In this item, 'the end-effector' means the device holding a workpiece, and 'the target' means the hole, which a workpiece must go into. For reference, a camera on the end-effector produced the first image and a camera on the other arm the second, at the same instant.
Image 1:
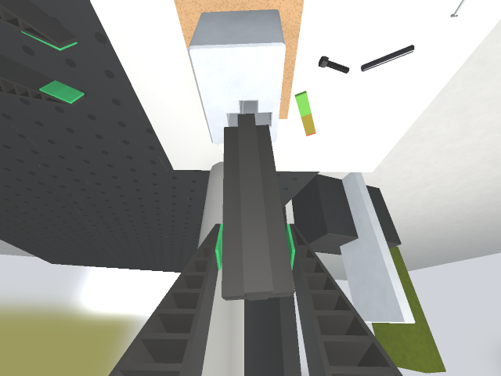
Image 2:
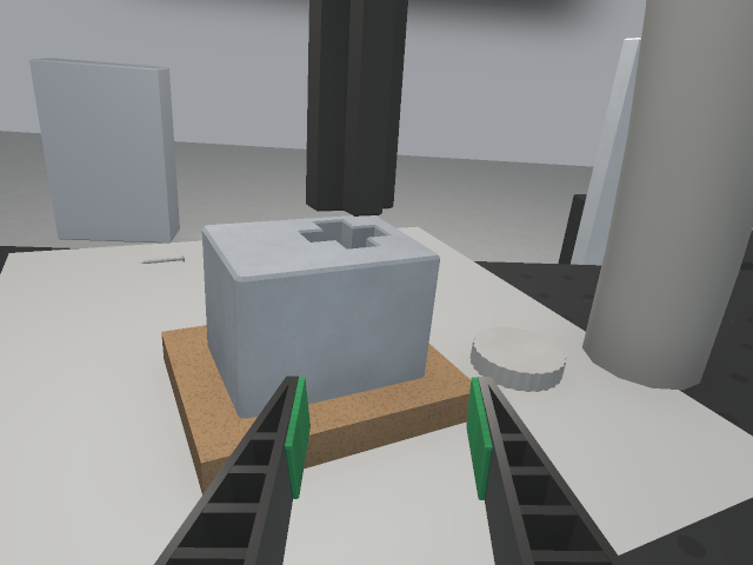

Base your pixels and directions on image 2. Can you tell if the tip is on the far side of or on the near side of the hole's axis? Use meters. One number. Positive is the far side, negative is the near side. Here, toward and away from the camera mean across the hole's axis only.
-0.0013

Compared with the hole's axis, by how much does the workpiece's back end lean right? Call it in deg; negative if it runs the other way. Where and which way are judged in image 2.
-0.9

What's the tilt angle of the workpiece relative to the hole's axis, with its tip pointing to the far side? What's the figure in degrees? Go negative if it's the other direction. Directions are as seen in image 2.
-3.9

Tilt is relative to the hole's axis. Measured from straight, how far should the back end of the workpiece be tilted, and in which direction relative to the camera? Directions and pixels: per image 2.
3.9°, toward the camera

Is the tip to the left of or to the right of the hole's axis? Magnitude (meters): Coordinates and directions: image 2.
right, 0.0016 m

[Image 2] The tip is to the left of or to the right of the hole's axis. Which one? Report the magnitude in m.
right, 0.0016 m

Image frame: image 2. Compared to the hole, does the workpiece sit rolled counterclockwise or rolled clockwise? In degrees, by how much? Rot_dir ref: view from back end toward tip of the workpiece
clockwise, 0.9°

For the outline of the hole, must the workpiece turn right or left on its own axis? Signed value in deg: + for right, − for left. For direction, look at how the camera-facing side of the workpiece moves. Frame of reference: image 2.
0.9

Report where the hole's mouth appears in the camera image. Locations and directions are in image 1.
(248, 120)

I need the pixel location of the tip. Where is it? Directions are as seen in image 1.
(246, 131)

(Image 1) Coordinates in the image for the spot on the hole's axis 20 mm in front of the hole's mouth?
(248, 135)

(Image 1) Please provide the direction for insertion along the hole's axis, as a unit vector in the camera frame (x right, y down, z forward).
[0.01, -0.84, 0.55]

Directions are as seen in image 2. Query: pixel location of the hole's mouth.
(345, 232)

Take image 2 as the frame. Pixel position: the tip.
(349, 207)

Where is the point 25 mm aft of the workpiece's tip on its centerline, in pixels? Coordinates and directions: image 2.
(352, 152)

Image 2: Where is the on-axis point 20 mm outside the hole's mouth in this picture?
(347, 191)

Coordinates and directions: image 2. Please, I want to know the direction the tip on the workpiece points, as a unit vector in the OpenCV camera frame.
[-0.06, 0.94, 0.33]

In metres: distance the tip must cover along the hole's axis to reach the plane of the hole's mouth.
0.0130 m

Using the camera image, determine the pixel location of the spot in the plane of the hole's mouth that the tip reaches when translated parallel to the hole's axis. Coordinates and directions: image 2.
(348, 234)

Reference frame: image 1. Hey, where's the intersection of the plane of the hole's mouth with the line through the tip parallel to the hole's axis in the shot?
(246, 121)

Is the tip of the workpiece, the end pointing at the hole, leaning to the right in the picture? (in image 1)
No

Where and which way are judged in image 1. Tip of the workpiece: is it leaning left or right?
Left.
